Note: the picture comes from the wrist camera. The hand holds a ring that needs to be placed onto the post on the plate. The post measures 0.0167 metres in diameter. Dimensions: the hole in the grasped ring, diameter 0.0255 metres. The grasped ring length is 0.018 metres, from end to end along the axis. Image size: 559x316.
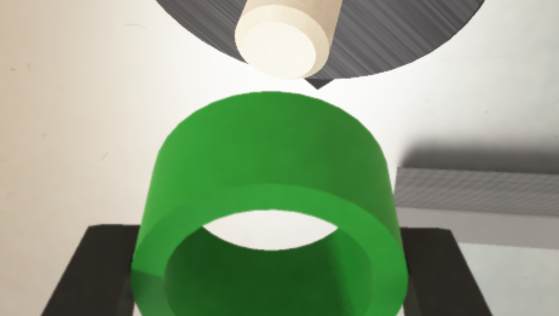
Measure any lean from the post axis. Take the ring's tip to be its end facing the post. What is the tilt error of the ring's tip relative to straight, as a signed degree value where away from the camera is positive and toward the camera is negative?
+12°
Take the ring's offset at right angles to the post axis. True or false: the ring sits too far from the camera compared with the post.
False
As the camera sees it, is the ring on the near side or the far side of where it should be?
the near side
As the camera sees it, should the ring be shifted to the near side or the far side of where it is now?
the far side
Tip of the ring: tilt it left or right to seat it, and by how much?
Right by 10°
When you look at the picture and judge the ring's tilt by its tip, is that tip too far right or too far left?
The tip is too far left.
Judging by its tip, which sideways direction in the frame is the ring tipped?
Left
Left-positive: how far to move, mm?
5 mm
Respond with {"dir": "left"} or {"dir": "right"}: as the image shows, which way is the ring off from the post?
{"dir": "right"}
